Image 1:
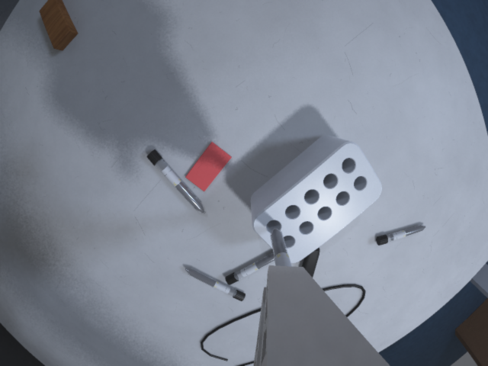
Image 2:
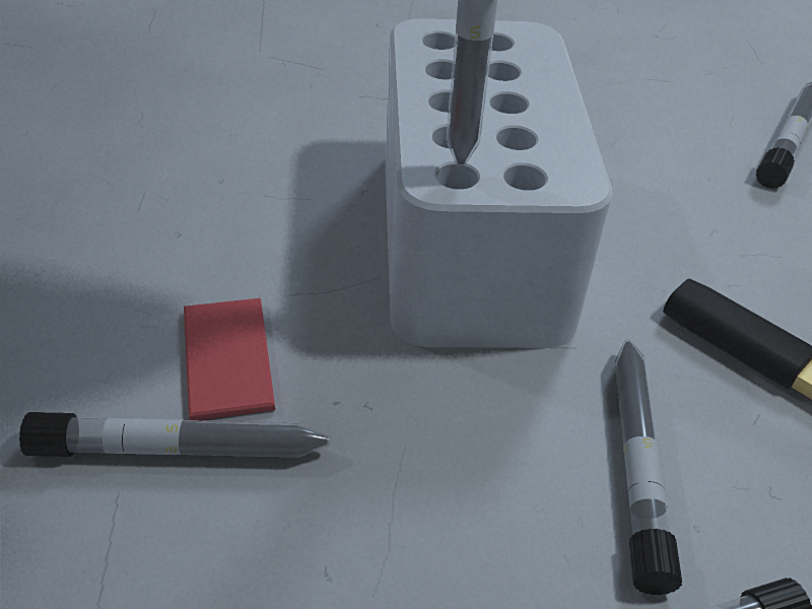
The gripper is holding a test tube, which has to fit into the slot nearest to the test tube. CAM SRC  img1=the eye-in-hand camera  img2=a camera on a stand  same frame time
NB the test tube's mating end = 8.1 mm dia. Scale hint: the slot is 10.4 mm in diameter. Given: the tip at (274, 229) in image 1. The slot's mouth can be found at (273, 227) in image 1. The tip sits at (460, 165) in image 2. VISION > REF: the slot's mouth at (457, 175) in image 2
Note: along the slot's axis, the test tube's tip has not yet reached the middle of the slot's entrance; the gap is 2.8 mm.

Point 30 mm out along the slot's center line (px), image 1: (279, 250)
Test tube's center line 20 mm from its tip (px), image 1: (278, 244)
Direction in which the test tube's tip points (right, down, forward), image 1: [0.01, -0.28, 0.96]
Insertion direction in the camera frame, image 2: [-0.05, 0.71, 0.71]
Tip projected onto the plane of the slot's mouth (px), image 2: (459, 174)
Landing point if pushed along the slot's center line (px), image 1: (274, 227)
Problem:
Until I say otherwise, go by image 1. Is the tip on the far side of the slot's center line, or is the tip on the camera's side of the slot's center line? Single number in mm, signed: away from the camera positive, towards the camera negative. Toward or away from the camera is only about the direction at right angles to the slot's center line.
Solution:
0.4
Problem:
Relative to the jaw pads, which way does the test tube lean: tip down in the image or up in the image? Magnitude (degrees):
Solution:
0°
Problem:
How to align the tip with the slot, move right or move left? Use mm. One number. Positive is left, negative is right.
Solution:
0.5
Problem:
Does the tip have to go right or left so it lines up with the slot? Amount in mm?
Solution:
0.5 mm left
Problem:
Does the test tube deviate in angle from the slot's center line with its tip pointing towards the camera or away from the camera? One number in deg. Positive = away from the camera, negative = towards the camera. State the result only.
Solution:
0
